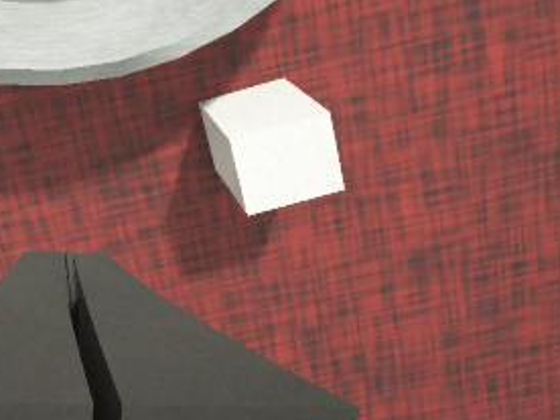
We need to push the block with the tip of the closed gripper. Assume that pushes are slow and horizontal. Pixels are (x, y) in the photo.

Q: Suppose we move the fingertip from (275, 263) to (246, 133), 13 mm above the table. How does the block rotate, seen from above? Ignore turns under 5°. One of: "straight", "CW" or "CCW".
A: CW

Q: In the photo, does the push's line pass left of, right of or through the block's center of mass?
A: Left of it

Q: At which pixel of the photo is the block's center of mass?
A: (266, 143)

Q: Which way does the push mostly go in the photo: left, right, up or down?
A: up
